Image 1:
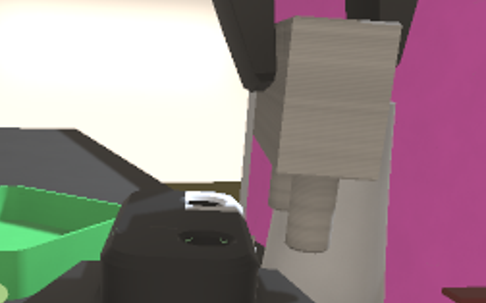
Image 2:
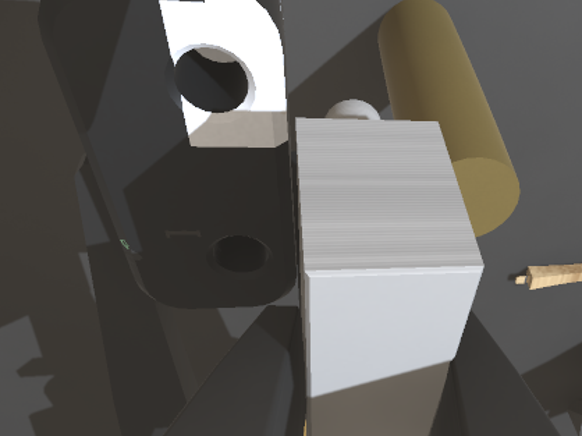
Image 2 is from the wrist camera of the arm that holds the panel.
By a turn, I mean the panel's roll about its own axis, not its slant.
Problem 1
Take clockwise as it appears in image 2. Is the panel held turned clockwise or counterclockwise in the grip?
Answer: clockwise
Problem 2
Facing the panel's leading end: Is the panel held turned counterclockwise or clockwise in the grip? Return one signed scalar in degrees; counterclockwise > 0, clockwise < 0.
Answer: 3
